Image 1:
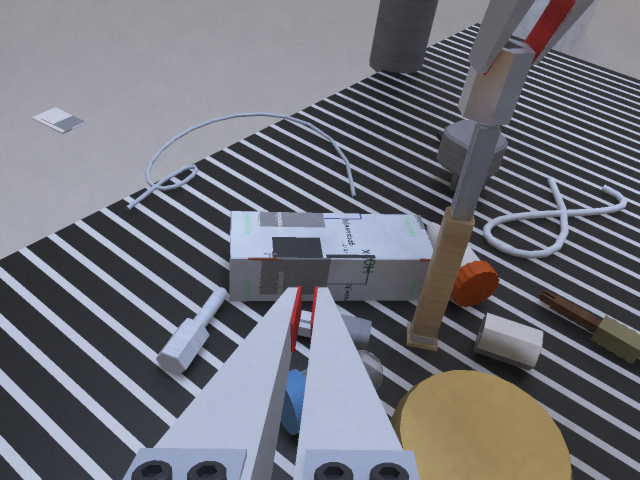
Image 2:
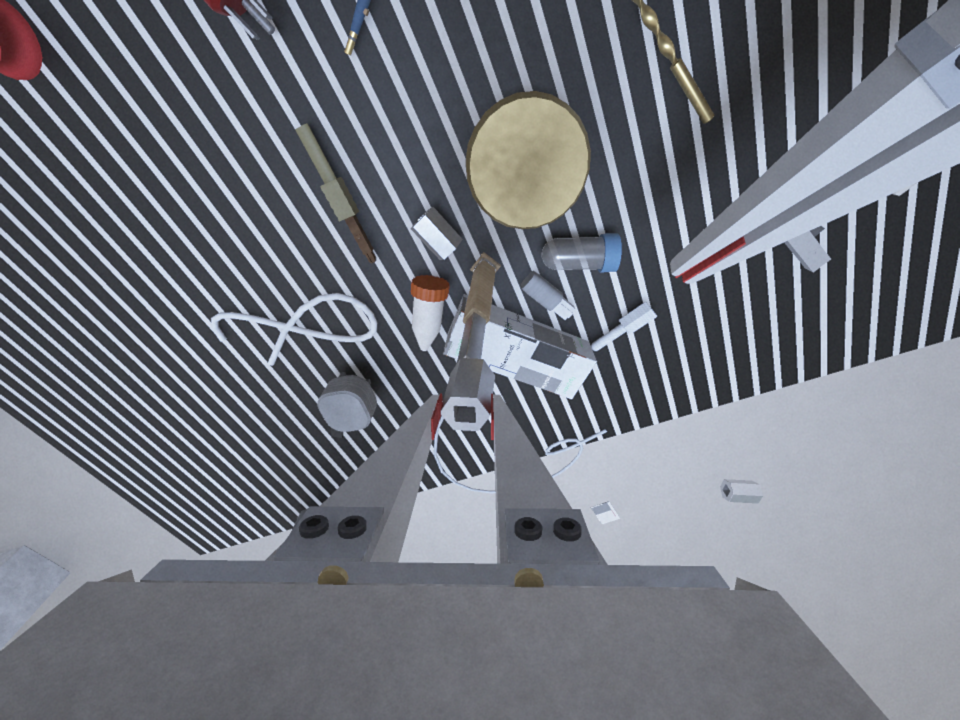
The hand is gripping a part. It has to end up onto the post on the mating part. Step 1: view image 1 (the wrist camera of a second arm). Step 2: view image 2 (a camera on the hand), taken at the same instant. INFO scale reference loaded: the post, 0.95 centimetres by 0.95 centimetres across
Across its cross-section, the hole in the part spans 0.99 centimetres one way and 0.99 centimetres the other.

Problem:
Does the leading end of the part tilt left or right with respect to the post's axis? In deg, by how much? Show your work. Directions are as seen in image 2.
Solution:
Leading end at (472, 374)
30 mm back along its center line: (464, 414)
If it were straight, that would be at (466, 415)
The difference has a component of 1.7 px left
At about 2.23 px/mm, that's 1.7 / 2.23 = 0.8 mm
Its tail end leans asin(0.8 / 30) = 2° that way, so its leading end points right
Final answer: right, 2°

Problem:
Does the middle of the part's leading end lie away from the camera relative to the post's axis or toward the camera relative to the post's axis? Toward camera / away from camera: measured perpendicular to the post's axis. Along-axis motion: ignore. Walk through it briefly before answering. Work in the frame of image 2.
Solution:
Image 2: leading end at (472, 374), post at (467, 366)
Image 1: leading end at (482, 115), post at (489, 123)
Let g be the gap along the axis, d the offset away from image 2's camera, and s the offset to the right in image 2
s ≈ 3.1 mm
In image 2 it looks 3.4 mm out along the axis: 0.61 g + 0.79 d - 0.01 s = 3.4
In image 1 it looks 2.7 mm out along the axis: 0.93 g + 0.27 d - 0.23 s = 2.7
Solving: g = 3.1 mm, d = 1.9 mm
Final answer: away

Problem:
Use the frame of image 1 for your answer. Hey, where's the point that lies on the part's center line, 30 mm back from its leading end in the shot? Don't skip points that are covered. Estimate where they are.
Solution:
(507, 44)

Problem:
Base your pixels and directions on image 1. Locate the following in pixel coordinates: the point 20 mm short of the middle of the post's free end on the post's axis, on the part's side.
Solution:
(503, 78)

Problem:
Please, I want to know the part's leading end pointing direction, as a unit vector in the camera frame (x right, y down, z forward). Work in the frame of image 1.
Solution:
[-0.16, 0.80, 0.58]

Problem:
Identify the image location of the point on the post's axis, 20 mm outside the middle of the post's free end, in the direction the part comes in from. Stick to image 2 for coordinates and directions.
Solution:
(463, 391)

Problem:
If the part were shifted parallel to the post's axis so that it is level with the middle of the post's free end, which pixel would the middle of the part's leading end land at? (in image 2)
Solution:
(473, 370)

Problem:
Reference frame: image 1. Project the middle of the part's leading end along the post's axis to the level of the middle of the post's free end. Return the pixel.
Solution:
(480, 122)
